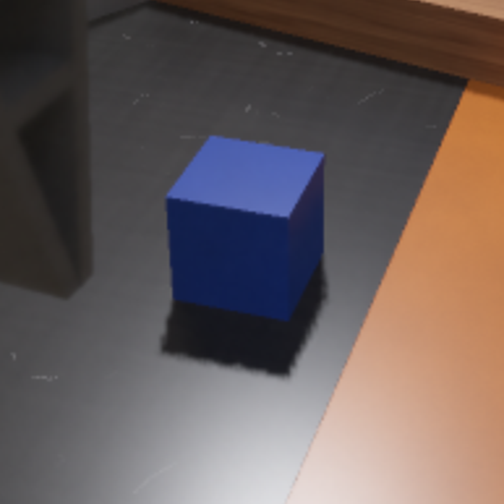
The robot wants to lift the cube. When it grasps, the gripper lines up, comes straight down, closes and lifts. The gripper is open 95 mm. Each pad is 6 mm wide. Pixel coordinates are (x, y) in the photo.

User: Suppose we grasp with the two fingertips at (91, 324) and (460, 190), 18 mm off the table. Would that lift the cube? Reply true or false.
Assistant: false
